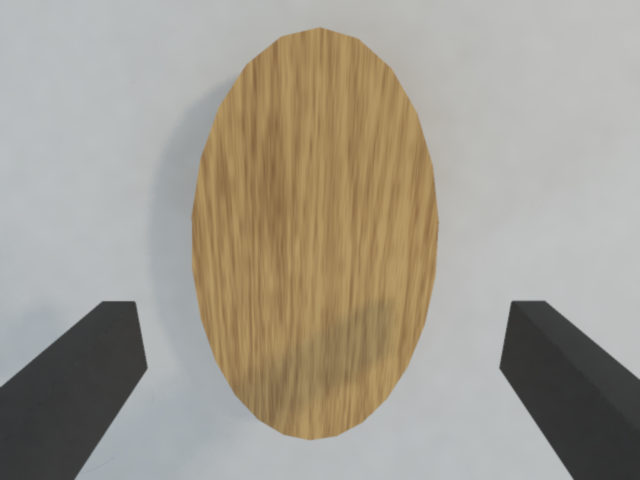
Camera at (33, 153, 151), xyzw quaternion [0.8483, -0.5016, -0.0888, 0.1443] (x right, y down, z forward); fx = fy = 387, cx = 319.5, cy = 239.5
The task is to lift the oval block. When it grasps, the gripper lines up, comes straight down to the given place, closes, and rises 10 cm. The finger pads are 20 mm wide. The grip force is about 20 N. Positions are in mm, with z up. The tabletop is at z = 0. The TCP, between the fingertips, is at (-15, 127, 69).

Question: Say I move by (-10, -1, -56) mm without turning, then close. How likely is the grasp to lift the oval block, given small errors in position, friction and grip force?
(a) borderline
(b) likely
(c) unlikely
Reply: a

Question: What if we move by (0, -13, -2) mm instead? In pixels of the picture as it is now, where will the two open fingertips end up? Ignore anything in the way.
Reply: (194, 354) and (543, 354)

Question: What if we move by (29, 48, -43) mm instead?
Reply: (89, 123) and (378, 122)
